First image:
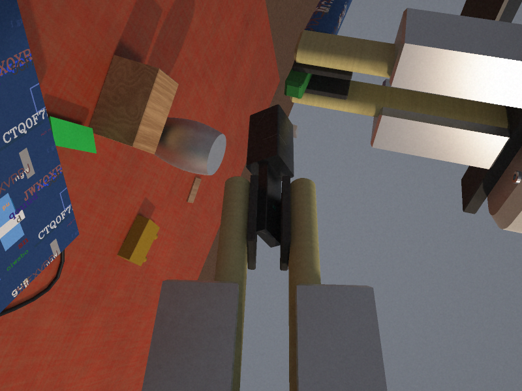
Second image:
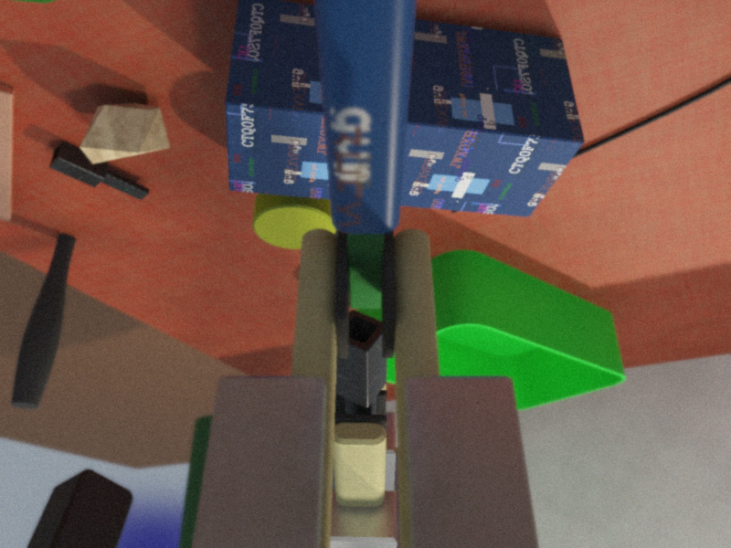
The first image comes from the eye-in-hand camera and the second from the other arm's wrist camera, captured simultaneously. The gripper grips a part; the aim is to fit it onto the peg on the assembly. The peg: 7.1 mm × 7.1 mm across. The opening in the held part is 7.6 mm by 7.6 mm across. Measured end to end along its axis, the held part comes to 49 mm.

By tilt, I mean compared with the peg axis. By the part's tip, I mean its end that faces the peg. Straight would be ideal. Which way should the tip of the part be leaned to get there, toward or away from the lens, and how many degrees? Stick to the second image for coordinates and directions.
Toward the lens, 17°

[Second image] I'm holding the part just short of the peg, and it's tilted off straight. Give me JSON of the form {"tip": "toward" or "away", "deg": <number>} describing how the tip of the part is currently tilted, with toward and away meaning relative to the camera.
{"tip": "away", "deg": 17}

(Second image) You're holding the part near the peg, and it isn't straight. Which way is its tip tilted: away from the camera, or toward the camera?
away

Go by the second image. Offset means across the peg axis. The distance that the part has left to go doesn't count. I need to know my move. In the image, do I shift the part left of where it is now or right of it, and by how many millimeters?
Right of it, 1.6 mm

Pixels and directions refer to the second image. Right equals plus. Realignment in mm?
1.6 mm

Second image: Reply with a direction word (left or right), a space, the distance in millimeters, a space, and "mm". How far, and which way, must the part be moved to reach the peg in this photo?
right 1.6 mm

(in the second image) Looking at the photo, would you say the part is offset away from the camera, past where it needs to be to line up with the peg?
Yes
